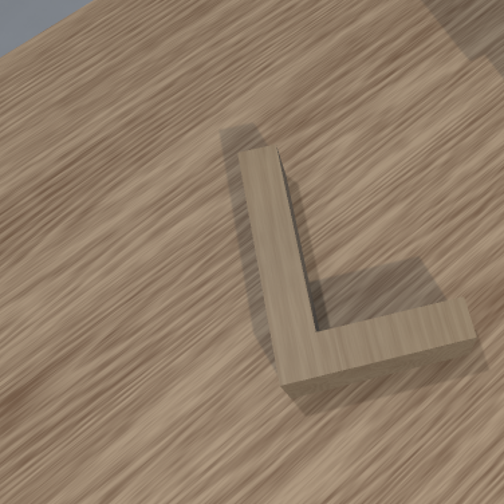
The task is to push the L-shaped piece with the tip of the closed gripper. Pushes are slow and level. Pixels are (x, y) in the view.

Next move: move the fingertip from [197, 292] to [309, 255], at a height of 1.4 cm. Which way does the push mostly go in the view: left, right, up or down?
right

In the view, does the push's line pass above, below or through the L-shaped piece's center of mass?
Above it

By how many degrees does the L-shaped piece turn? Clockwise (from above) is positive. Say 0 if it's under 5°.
15
